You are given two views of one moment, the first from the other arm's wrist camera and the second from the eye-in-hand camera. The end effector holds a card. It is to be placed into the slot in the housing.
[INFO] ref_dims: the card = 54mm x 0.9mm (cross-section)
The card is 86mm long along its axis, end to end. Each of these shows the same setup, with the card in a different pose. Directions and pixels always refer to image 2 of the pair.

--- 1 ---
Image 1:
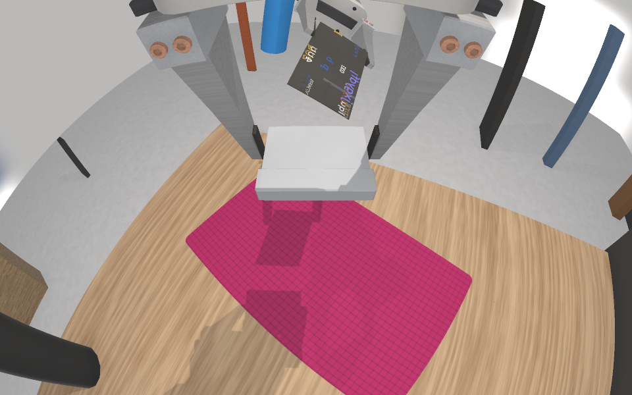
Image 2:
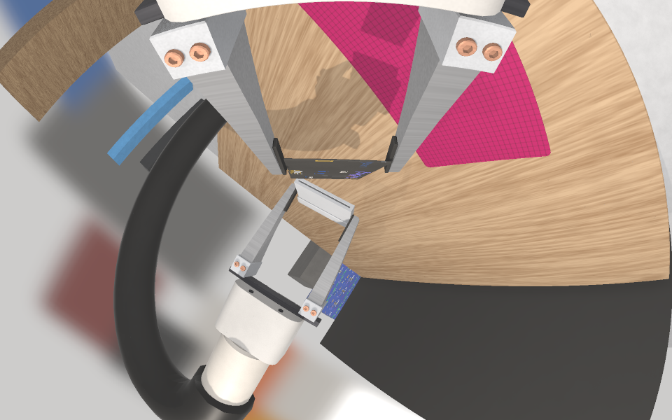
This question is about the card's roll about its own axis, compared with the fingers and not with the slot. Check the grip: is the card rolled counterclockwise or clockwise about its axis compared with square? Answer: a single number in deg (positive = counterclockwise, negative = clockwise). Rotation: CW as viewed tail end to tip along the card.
-1
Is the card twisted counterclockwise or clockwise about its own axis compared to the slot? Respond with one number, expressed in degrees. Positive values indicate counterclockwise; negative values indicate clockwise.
31
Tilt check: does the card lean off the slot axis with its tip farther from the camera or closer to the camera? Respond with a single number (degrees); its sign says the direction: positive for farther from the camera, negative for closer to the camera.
21
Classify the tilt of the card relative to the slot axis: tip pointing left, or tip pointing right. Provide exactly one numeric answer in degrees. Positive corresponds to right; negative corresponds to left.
-5
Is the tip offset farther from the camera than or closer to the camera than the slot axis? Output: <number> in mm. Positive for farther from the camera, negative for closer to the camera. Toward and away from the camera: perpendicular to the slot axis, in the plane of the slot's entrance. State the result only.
-0.8
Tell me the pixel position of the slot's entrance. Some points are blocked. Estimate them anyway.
(323, 193)

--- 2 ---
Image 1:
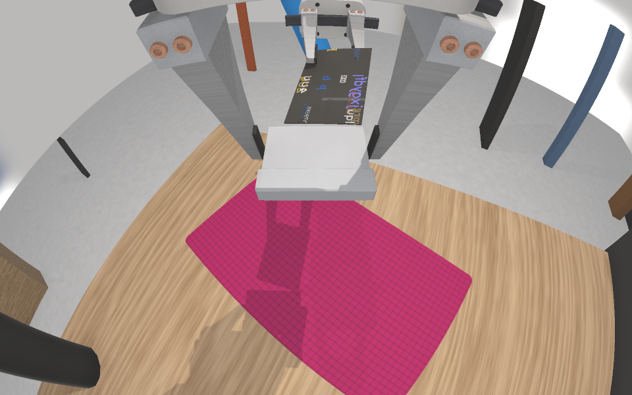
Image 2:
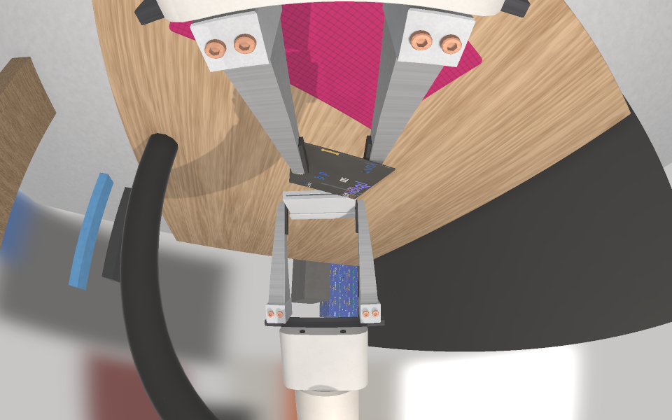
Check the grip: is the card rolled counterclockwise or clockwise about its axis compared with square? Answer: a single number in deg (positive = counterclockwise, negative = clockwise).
-14
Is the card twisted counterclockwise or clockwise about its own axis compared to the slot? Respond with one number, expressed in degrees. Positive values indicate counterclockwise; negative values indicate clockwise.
-13
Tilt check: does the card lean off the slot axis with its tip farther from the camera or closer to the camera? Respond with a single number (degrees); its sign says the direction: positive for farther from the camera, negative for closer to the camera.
14
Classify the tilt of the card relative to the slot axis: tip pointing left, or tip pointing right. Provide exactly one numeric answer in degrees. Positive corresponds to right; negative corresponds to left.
-9
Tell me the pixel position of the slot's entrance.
(318, 194)

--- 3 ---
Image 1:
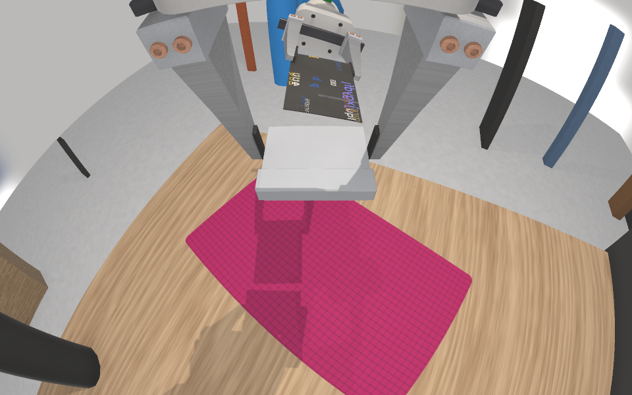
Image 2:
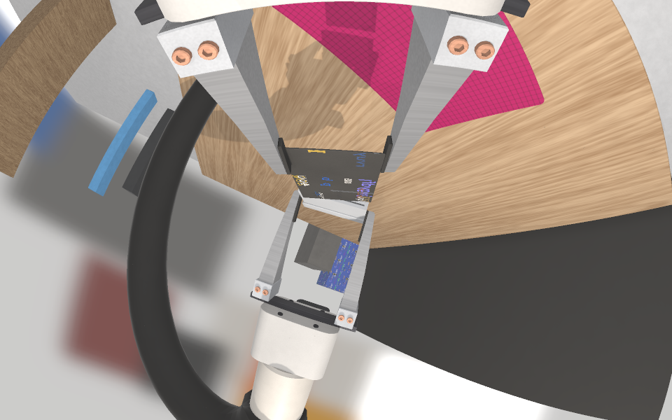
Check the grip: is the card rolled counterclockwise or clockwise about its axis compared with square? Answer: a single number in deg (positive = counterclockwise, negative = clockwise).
-6
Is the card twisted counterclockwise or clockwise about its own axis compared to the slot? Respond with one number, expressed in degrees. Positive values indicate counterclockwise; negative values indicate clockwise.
12
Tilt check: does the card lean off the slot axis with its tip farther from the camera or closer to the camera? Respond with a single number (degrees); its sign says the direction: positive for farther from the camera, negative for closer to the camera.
0
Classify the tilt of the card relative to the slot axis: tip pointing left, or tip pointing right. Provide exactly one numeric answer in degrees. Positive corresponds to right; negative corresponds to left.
0
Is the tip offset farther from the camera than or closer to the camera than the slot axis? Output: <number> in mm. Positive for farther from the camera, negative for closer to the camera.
-5.9
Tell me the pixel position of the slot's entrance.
(332, 196)
